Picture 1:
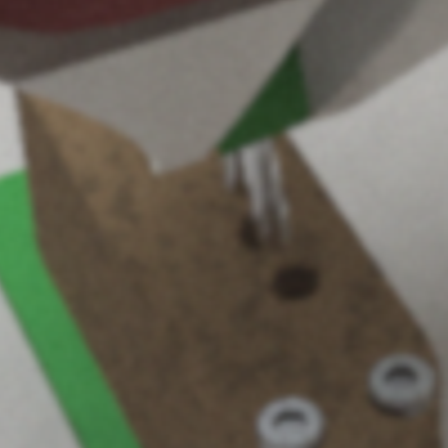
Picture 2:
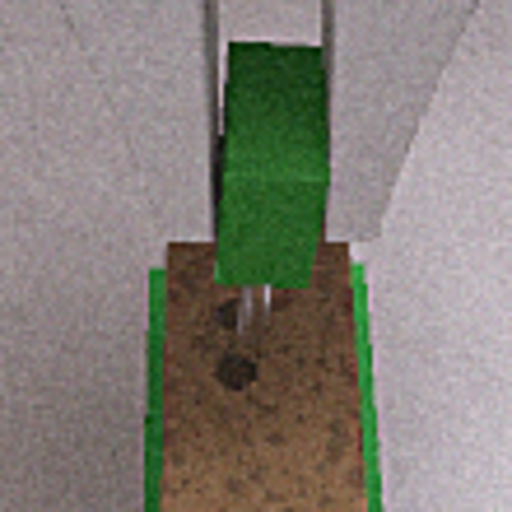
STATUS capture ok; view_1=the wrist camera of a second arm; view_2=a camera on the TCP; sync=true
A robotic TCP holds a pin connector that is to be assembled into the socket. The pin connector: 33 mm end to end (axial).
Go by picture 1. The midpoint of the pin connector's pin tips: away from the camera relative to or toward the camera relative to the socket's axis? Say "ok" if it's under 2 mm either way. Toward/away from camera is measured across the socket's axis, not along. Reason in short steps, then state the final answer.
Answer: Picture 1: tip at (258,211), socket at (277,254)
Picture 2: tip at (249,307), socket at (236,340)
Let g be the gap along the axis, d the offset away from picture 1's camera, and s the offset to the right in picture 1
s ≈ -1.5 mm
In picture 1 it looks 4.3 mm out along the axis: 0.72 g + 0.69 d = 4.3
In picture 2 it looks 3.6 mm out along the axis: 0.56 g - 0.77 d + 0.31 s = 3.6
Solving: g = 6.5 mm, d = -0.6 mm
Answer: ok
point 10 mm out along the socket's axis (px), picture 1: (272,178)
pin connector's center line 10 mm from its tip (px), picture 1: (243,134)
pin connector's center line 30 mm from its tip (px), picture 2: (274,125)
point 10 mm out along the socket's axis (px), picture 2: (233,289)
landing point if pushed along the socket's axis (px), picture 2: (250,339)
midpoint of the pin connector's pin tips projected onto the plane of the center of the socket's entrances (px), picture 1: (262,260)
